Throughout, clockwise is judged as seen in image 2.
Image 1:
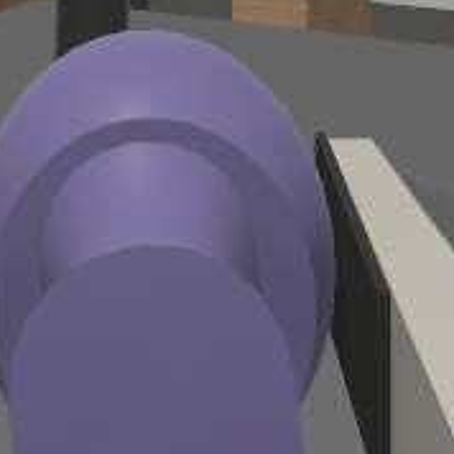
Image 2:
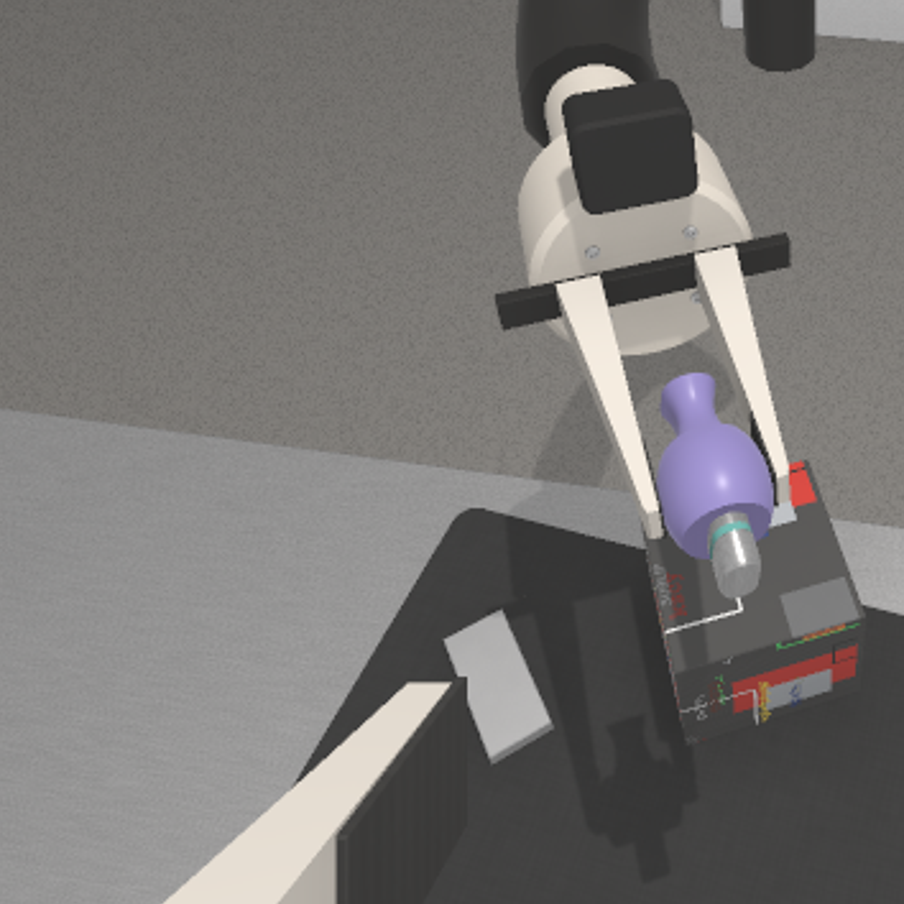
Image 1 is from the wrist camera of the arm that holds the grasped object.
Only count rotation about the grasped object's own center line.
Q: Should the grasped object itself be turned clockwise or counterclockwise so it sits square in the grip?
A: Counterclockwise

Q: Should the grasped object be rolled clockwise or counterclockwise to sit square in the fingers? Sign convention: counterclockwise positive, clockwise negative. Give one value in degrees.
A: 6.7

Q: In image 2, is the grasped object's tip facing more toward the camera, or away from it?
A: Toward
